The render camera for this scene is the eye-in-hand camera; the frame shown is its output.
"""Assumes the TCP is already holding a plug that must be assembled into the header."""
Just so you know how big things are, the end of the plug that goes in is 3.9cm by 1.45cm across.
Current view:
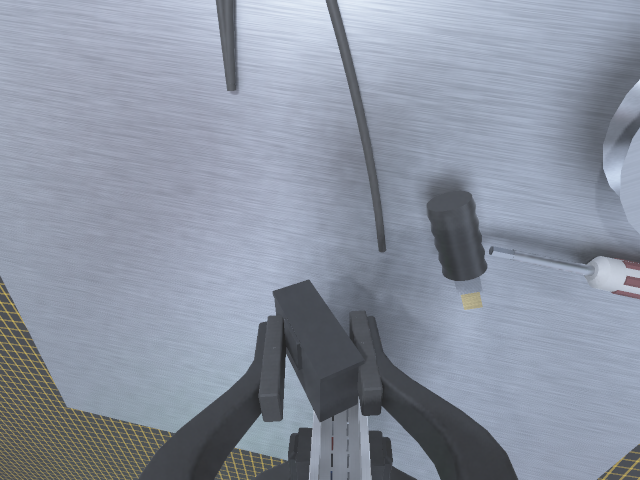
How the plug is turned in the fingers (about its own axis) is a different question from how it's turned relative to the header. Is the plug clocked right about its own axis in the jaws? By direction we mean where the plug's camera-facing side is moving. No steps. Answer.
yes
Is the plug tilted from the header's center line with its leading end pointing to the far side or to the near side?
far side
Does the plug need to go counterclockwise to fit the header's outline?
No
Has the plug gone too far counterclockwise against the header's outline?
Yes
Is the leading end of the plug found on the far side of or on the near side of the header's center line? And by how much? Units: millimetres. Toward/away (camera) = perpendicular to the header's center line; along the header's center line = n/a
10.8 mm to the far side
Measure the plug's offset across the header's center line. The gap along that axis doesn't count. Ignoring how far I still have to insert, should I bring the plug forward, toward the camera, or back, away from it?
I should bring it forward.
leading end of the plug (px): (314, 368)
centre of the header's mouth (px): (340, 428)
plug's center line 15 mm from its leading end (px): (314, 342)
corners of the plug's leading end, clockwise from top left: (278, 338), (310, 326), (357, 404), (319, 423)
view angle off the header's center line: 29°
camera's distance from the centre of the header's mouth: 15.6 cm
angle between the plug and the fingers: 86°
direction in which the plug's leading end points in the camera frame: [0.00, 0.81, 0.58]
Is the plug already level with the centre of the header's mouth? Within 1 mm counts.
no
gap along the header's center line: 21.9 mm
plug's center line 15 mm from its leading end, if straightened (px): (313, 341)
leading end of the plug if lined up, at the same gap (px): (341, 394)
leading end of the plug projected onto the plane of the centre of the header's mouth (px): (315, 402)
